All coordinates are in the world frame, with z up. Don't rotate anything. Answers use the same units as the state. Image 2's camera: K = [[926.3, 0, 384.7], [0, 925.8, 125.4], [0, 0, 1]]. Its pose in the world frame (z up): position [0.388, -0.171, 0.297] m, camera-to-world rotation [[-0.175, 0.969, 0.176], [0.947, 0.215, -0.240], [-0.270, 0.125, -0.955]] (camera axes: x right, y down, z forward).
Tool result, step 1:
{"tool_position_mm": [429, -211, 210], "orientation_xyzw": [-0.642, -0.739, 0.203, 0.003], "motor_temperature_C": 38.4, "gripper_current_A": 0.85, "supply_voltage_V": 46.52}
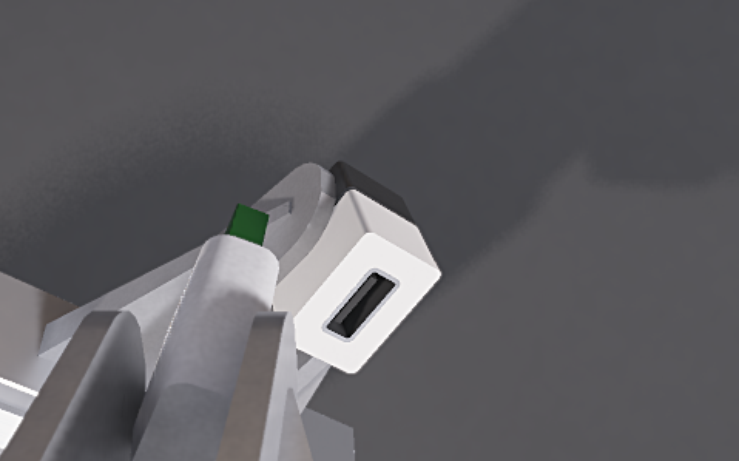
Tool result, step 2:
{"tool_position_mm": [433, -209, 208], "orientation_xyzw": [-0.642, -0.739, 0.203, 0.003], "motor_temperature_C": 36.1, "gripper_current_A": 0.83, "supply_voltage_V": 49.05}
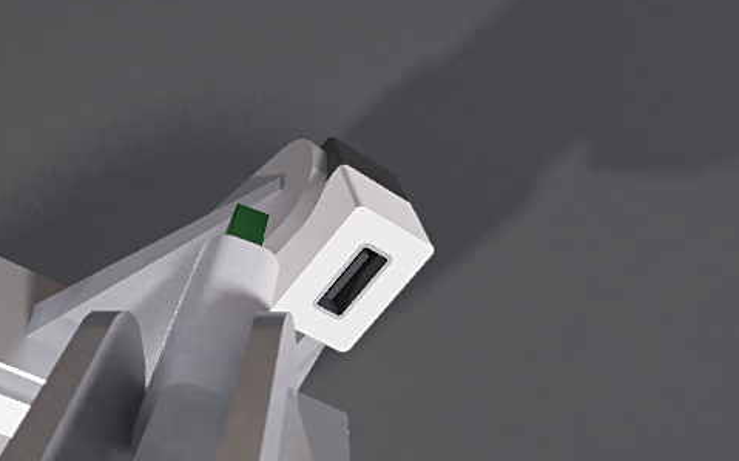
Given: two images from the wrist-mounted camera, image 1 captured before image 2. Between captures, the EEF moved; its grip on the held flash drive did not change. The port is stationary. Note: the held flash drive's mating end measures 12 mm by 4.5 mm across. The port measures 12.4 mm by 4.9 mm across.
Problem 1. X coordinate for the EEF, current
433 mm
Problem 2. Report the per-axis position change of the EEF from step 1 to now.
[4, 2, -2]
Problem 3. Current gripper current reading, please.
0.83 A
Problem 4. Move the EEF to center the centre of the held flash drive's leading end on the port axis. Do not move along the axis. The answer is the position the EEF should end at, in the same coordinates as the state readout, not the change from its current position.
[445, -193, 194]
